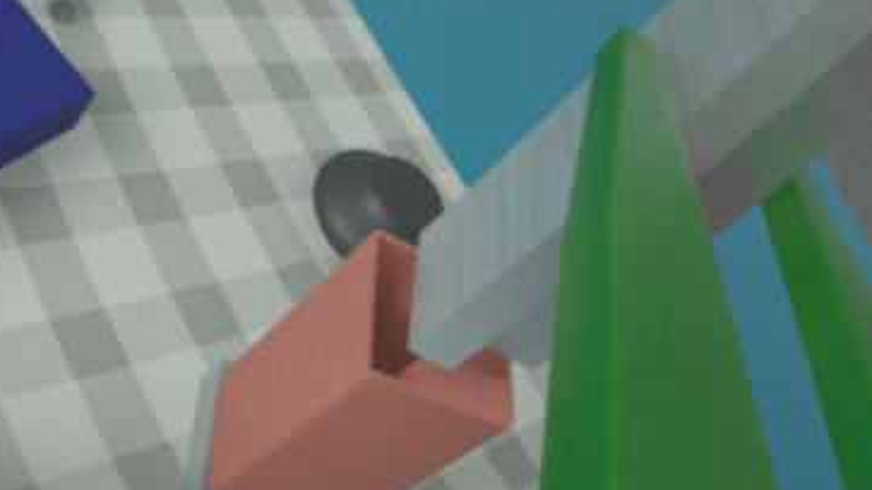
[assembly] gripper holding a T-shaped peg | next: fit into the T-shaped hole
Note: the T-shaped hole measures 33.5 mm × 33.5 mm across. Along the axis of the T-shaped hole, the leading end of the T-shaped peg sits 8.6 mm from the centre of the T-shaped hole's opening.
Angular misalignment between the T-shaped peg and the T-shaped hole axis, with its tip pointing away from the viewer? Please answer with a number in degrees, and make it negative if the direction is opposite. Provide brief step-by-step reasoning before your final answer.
If it were straight, the T-shaped peg would be seen about 51° from end-on
It's seen about 52° from end-on
Its tail end leans 52 - 51 = 1° away from the viewer, so its tip points toward the viewer
So: -1

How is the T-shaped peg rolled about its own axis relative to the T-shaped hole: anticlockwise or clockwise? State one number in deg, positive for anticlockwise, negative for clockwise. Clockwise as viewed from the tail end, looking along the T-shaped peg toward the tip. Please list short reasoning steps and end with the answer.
Across its tip, its midline runs from [414, 288] to [533, 350]
Matched to the T-shaped hole, that would run from [414, 293] to [532, 345]
So it's rolled about 5° clockwise
So: -5

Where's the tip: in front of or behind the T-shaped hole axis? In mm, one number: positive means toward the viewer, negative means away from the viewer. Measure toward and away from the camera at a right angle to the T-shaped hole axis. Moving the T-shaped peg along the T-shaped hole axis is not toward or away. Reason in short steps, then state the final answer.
Tip at [475, 320], T-shaped hole at [442, 328]
Gap along the axis ≈ 8.6 mm
Pushed straight in, it lands at [449, 340]
Its miss has a component of 2.5 px toward the viewer
Scale that way ≈ 3.19 px/mm
Offset = 2.5 / 3.19 = 0.8 mm
So: 0.8

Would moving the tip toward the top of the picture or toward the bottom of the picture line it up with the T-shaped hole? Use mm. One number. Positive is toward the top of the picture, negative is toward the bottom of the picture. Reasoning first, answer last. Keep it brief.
Tip at [475, 320], T-shaped hole at [442, 328]
Gap along the axis ≈ 8.6 mm
Pushed straight in, it lands at [449, 340]
Its miss has a component of 14.2 px toward the bottom of the picture
Scale that way ≈ 4.89 px/mm
Offset = 14.2 / 4.89 = 2.9 mm
So: 2.9

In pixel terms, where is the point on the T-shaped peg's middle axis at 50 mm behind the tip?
[655, 175]

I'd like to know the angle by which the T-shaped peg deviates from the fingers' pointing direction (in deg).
87°

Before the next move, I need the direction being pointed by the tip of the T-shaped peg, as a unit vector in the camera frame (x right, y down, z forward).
[-0.62, 0.64, 0.46]
